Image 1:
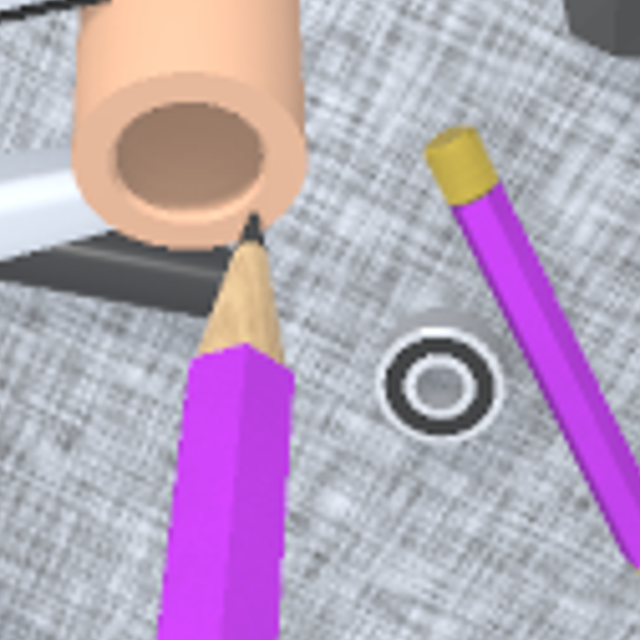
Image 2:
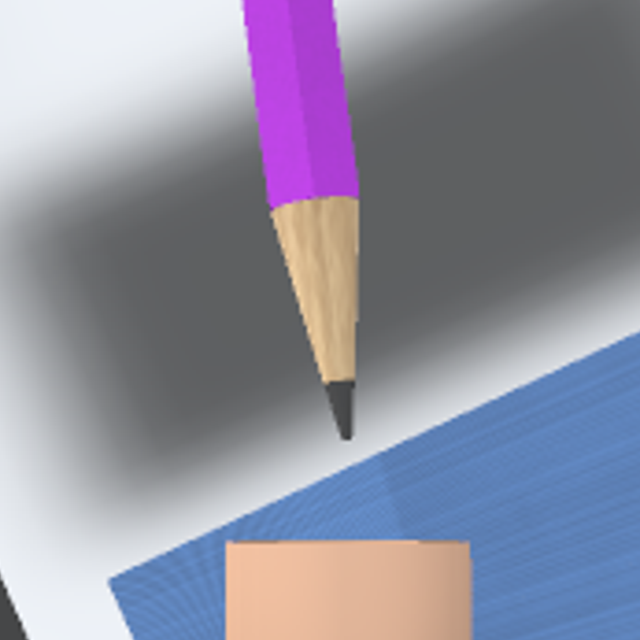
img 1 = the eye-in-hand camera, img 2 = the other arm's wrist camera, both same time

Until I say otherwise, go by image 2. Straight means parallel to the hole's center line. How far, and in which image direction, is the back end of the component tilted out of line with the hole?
8° to the left

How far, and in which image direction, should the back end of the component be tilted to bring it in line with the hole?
8° to the right

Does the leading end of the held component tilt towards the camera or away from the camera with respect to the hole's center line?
away

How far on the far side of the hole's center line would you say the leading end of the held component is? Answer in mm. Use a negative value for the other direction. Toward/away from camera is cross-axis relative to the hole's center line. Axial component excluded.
7
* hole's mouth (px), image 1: [189, 164]
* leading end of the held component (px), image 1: [254, 216]
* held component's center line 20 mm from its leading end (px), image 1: [241, 354]
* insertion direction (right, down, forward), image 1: [-0.01, -0.80, 0.60]
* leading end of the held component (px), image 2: [347, 440]
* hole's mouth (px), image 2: [348, 541]
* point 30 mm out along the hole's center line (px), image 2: [348, 238]
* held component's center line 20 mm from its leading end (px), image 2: [321, 249]
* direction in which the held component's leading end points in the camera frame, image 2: [0.14, 0.99, -0.05]
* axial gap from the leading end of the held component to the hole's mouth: 10 mm
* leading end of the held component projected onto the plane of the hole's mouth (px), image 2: [347, 540]
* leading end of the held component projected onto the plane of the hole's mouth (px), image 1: [252, 142]
